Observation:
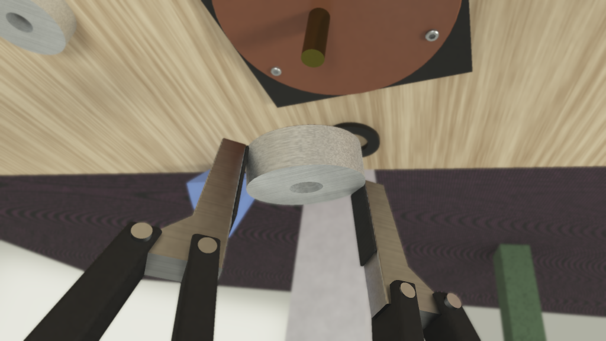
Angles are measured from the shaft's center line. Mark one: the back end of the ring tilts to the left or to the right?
right
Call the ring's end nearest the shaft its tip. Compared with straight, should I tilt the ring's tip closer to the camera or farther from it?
Farther from the camera.
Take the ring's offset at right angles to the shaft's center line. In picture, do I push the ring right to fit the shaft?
No
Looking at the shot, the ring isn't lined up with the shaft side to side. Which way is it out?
Right
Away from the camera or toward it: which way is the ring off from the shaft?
away
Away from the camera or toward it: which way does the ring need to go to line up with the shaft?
toward
